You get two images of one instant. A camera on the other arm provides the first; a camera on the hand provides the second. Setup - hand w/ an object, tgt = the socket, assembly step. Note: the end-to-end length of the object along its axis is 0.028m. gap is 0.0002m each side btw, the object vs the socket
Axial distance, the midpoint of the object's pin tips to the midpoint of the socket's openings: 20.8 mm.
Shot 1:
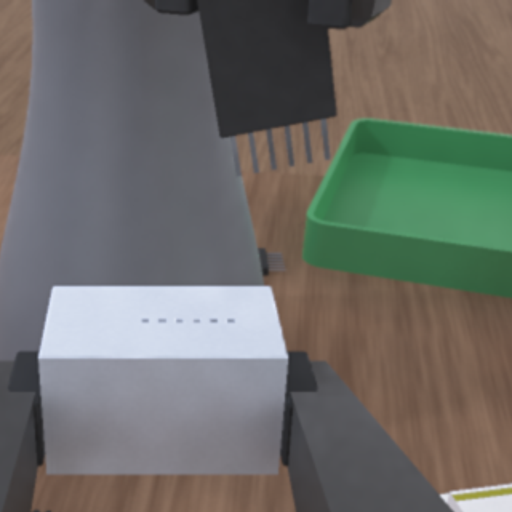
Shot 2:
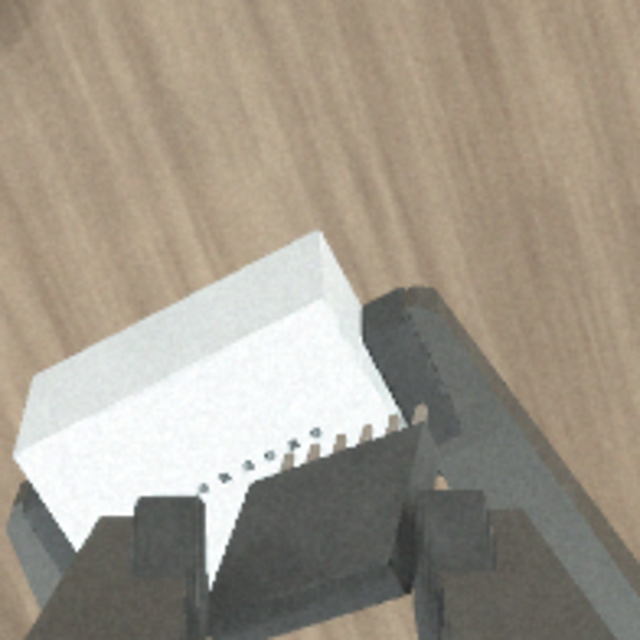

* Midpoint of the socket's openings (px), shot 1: [188, 320]
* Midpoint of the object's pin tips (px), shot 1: [283, 167]
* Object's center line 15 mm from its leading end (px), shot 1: [268, 60]
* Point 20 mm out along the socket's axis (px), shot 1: [191, 189]
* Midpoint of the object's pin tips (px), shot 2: [355, 432]
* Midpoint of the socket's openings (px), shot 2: [259, 461]
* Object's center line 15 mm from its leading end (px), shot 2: [328, 522]
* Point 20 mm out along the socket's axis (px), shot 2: [259, 557]
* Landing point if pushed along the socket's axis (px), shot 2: [346, 341]
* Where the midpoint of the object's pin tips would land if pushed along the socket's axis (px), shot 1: [273, 298]
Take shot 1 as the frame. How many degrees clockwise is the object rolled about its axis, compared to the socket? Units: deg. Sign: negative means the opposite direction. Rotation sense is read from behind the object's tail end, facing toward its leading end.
2
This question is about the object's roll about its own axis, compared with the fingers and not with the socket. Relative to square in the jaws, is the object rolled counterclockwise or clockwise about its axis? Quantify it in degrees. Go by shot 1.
26° counterclockwise
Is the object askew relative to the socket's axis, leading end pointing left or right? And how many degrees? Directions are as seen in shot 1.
11° right
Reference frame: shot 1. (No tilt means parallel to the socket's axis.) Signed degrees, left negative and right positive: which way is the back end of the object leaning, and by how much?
-11°
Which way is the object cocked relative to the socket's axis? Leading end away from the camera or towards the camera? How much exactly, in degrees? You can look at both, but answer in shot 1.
0°
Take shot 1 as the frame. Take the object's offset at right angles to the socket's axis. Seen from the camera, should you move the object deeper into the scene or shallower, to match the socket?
Shallower
